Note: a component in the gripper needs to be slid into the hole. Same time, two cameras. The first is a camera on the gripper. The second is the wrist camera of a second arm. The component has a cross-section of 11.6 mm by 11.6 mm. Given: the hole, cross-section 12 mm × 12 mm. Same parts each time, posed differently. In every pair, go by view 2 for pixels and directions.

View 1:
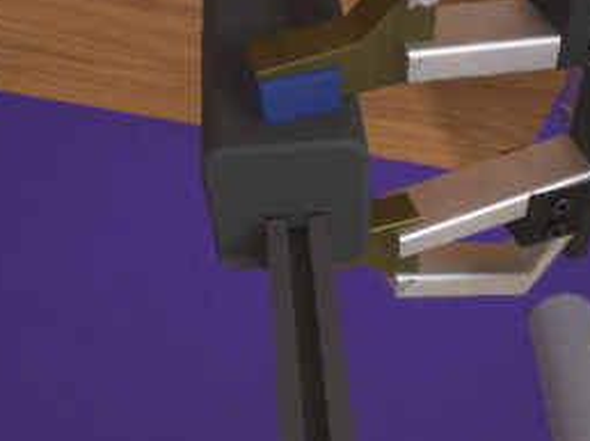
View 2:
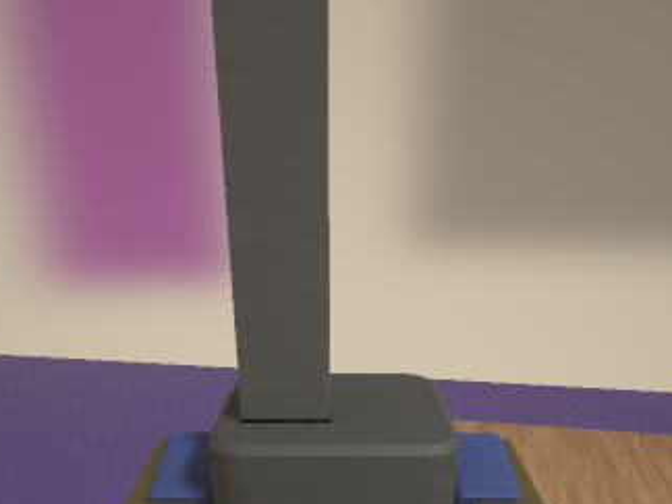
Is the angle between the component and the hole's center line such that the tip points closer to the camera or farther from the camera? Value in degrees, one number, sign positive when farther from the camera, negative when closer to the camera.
0
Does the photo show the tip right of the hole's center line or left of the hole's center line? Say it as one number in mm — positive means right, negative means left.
0
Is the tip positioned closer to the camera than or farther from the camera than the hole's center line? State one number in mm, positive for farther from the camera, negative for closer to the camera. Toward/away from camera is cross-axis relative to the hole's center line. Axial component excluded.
0
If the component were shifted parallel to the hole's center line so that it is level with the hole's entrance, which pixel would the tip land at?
[288, 406]
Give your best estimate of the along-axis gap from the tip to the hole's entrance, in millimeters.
0

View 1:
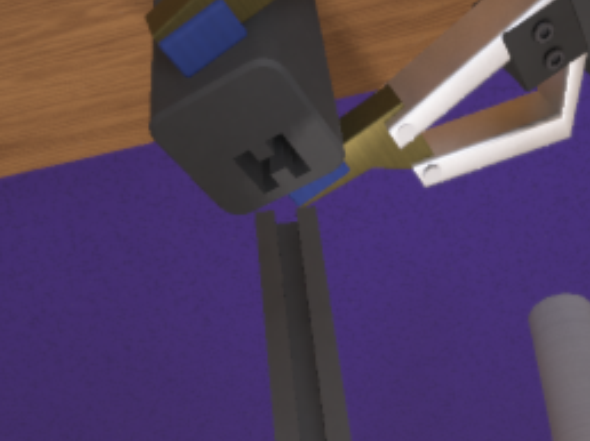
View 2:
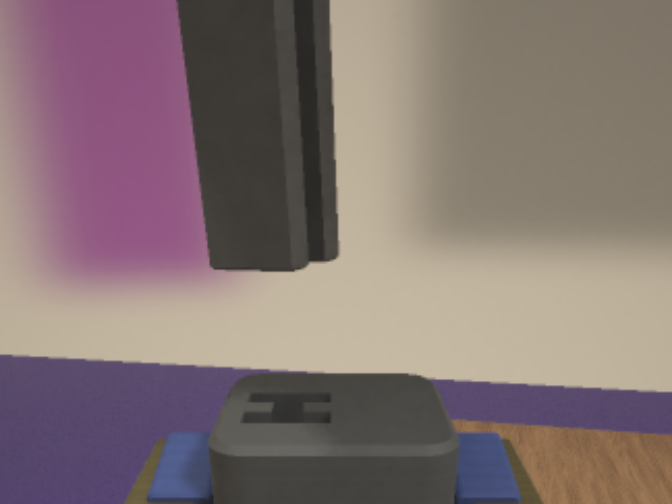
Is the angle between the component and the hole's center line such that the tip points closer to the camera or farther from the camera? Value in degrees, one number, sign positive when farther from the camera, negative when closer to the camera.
-1
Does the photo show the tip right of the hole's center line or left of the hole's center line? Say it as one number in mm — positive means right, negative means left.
-1
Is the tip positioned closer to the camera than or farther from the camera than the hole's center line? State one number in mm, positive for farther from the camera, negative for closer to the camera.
-1
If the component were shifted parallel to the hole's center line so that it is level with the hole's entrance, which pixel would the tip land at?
[282, 410]
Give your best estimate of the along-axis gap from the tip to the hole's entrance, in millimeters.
19

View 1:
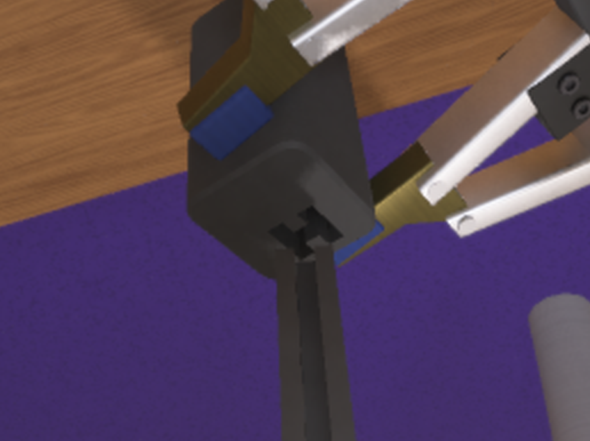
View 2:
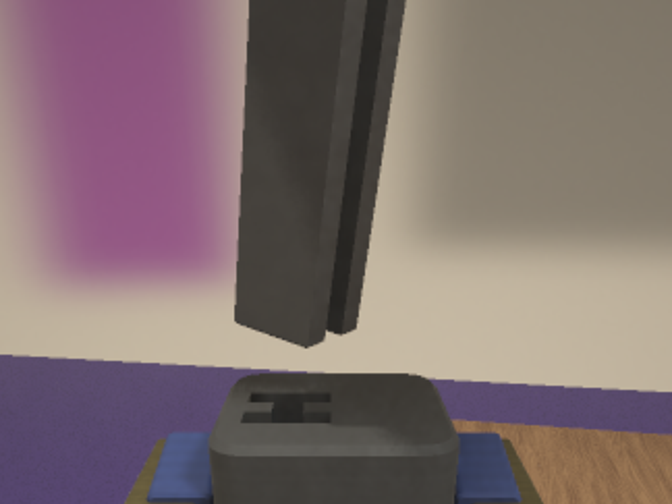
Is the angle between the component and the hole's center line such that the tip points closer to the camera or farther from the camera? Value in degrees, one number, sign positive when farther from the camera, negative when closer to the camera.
+4
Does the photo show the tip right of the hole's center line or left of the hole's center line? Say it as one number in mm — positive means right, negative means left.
+1
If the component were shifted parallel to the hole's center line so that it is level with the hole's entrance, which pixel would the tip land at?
[298, 406]
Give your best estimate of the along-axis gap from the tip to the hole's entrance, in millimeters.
11

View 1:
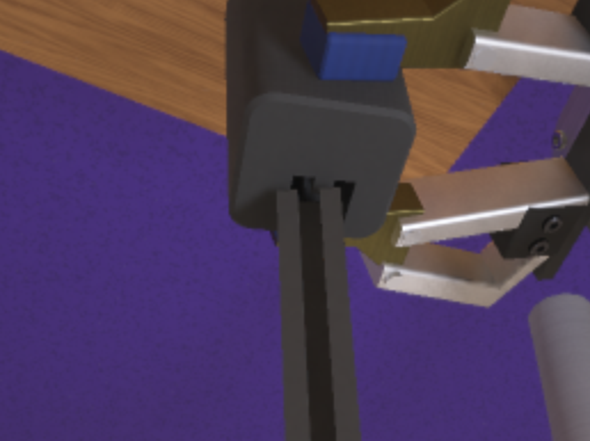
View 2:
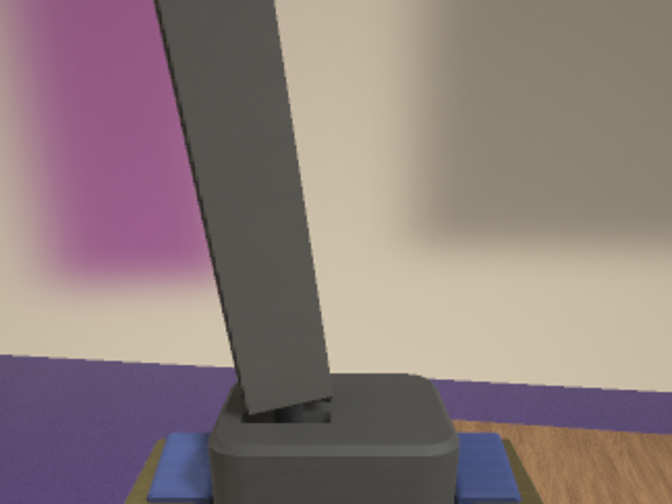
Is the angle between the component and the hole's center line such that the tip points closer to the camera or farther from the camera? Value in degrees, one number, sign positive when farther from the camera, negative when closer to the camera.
-1
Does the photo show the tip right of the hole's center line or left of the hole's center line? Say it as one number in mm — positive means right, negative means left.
0
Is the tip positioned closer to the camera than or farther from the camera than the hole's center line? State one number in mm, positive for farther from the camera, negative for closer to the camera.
+2
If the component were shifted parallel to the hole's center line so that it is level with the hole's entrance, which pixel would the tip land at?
[285, 402]
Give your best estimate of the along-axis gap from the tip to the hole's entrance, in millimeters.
1
